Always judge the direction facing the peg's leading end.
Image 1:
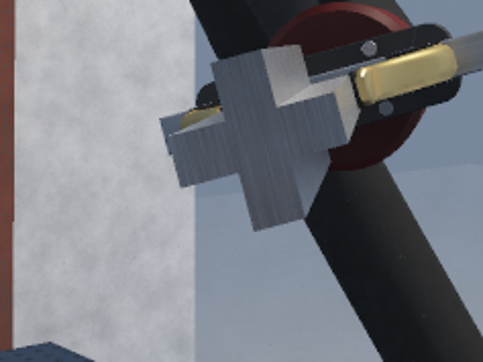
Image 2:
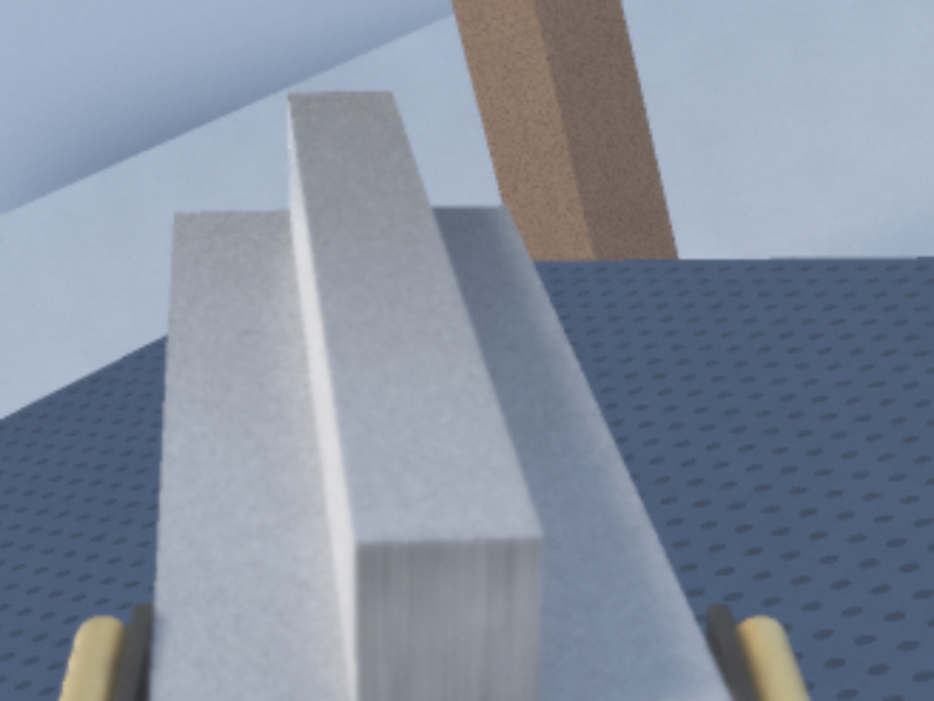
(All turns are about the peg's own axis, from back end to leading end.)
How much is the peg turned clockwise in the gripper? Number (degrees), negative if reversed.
0
